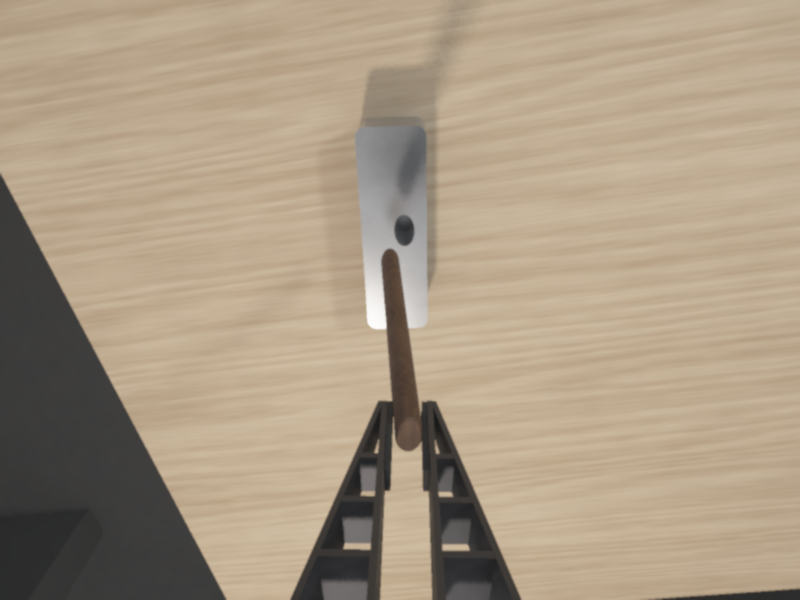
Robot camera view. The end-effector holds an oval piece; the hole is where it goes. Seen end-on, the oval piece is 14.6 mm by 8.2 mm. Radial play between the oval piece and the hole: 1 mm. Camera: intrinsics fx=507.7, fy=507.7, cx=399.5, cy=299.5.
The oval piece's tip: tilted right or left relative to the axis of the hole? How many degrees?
left, 5°
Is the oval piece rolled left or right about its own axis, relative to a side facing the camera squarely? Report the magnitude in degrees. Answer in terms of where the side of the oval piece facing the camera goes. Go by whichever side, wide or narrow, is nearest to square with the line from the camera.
right, 5°
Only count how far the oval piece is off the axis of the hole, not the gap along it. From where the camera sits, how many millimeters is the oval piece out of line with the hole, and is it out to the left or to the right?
6 mm, to the left
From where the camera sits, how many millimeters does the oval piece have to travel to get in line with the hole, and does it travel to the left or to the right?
6 mm, to the right
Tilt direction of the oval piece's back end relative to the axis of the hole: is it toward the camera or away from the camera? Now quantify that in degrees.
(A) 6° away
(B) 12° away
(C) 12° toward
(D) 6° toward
A
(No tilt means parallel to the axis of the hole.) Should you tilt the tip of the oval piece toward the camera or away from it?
away
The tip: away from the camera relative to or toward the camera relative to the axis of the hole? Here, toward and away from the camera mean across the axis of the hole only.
away
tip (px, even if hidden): (390, 262)
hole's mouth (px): (404, 230)
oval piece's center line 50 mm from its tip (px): (397, 331)
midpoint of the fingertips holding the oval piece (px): (407, 411)
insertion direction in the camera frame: [0.02, -0.48, 0.88]
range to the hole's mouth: 25.5 cm
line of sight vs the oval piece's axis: 30°
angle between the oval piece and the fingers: 6°
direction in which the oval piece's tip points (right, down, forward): [-0.07, -0.57, 0.82]
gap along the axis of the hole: 32 mm
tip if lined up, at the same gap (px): (403, 256)
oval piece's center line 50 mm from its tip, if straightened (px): (385, 320)
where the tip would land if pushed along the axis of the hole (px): (392, 235)
